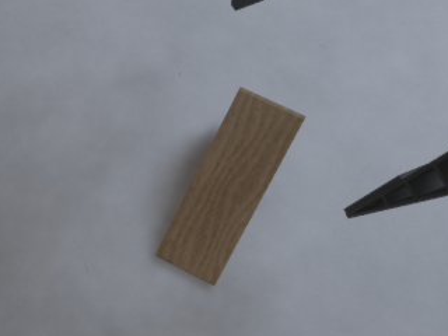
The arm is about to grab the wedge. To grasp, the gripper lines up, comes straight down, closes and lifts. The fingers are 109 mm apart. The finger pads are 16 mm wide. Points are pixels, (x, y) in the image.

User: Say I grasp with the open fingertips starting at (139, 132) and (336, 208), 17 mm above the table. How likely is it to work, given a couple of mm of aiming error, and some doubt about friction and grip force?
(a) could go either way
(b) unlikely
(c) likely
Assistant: c
